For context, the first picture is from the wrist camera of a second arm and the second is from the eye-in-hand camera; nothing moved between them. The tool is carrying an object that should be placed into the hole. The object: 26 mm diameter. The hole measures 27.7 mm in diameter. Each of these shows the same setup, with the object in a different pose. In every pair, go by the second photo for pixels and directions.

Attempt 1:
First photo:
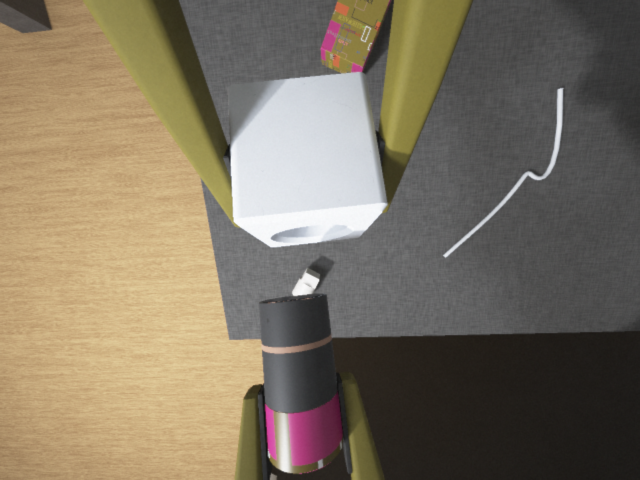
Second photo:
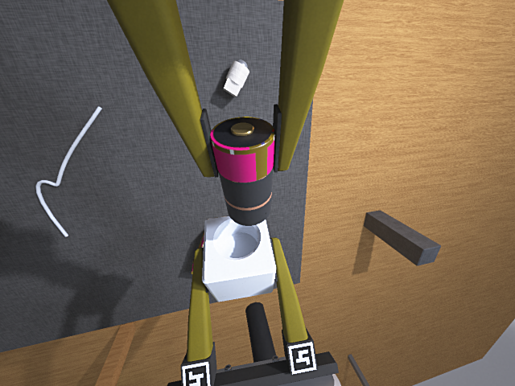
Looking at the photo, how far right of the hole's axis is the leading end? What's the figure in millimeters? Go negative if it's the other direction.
10.1
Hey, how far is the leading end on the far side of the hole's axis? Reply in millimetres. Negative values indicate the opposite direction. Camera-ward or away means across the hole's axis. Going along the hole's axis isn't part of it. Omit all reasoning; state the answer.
4.9
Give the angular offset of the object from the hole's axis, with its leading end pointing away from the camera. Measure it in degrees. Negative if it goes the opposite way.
0
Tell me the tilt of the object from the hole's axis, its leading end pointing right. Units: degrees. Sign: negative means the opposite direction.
0
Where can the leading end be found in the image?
(249, 207)
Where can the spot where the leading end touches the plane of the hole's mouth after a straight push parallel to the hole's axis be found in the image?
(251, 228)
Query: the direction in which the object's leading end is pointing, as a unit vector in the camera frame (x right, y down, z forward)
[0.02, 0.68, 0.73]

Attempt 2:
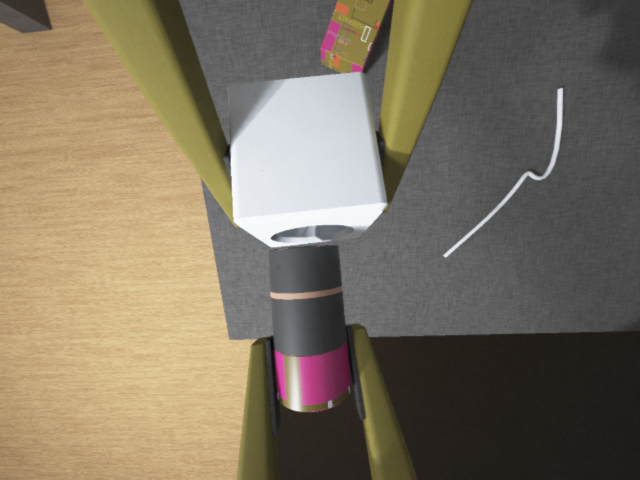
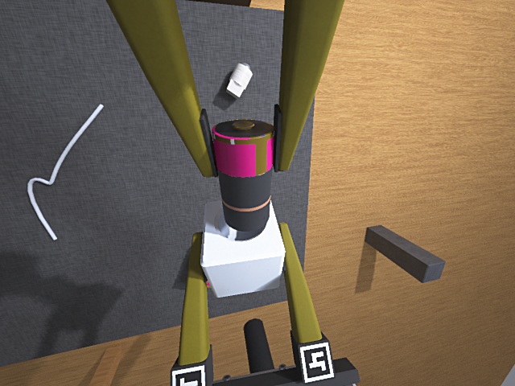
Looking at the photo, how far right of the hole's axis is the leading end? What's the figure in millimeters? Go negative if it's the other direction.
3.8
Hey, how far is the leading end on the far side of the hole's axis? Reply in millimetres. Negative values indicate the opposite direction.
-1.4
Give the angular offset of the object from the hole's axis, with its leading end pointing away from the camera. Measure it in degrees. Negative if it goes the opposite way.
-5
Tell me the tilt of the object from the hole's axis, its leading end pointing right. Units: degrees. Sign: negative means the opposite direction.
-1
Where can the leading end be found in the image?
(247, 215)
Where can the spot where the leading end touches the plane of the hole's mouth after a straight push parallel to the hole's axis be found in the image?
(247, 220)
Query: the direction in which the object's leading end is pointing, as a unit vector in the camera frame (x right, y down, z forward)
[0.00, 0.80, 0.60]

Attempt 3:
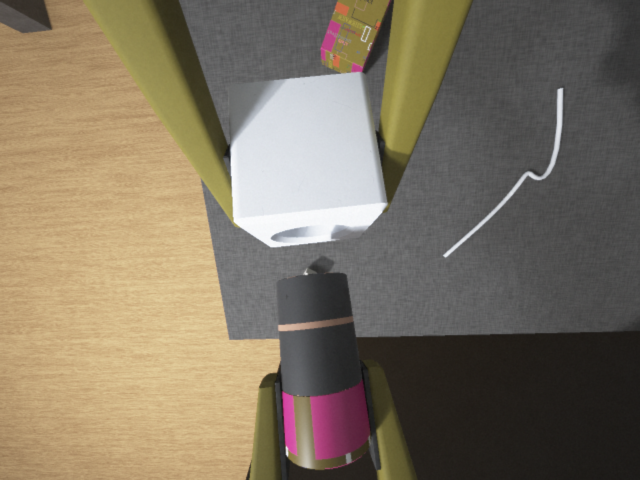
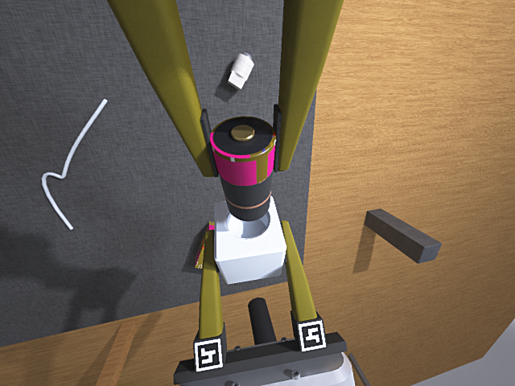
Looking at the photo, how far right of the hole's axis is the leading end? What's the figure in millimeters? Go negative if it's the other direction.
2.1
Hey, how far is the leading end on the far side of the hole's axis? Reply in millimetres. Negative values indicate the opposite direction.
0.0
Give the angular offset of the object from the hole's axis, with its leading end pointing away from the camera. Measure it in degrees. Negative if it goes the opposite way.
7
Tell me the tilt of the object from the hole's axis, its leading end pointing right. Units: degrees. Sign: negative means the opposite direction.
0
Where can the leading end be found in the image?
(248, 202)
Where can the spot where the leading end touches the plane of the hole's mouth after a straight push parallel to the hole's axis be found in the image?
(250, 218)
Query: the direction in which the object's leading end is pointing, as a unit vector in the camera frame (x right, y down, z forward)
[0.01, 0.58, 0.81]

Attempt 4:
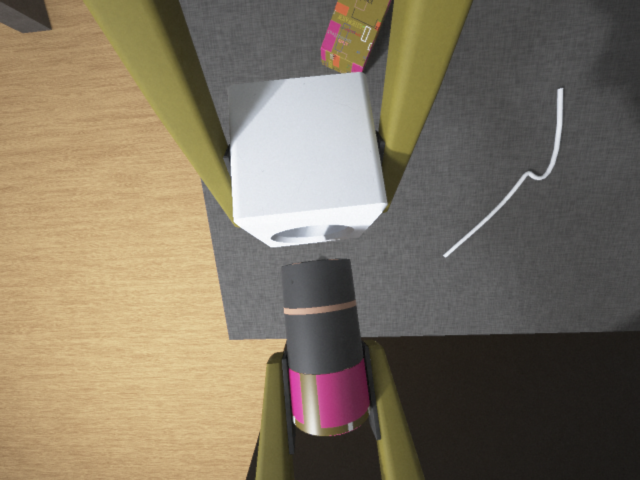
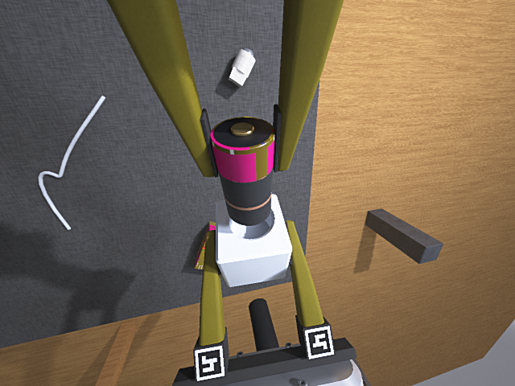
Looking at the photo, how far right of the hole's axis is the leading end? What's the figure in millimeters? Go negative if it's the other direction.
0.0
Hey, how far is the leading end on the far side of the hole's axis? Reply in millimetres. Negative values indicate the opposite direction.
0.0
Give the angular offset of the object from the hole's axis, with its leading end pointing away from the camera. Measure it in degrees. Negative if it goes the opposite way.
0
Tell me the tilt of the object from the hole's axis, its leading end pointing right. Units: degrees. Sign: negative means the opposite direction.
0
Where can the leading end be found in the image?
(249, 207)
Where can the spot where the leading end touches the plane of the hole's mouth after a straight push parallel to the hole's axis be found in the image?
(250, 218)
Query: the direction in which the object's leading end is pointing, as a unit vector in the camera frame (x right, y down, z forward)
[0.02, 0.68, 0.73]

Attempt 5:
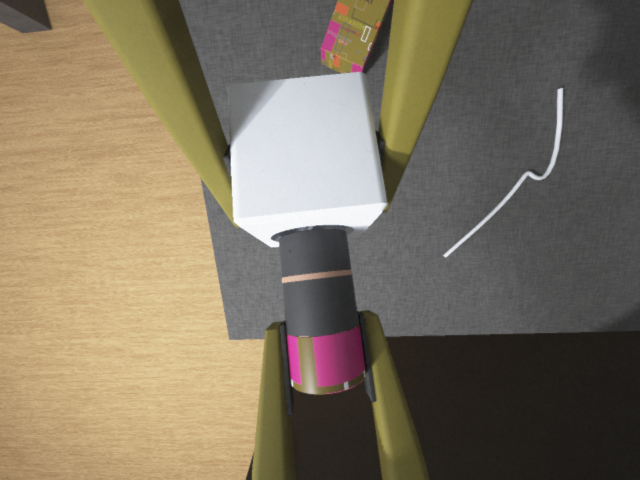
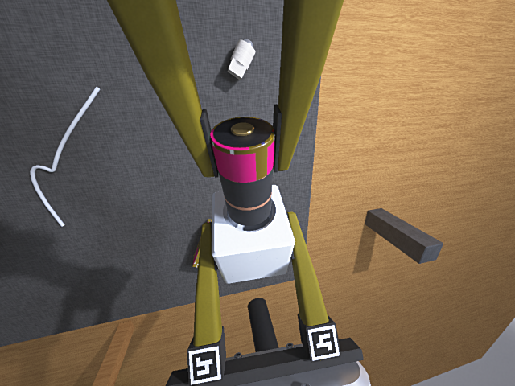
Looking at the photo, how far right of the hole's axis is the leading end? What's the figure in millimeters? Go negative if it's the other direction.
0.0
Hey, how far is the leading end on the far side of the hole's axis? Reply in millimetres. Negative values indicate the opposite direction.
0.8
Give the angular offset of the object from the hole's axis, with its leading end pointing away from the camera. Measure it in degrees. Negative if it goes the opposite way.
0
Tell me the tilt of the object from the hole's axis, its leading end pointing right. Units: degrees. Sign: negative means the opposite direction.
0
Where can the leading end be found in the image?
(249, 207)
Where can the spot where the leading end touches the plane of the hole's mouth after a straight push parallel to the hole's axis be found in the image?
(249, 208)
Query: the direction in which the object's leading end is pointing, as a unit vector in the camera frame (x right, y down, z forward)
[0.02, 0.68, 0.73]
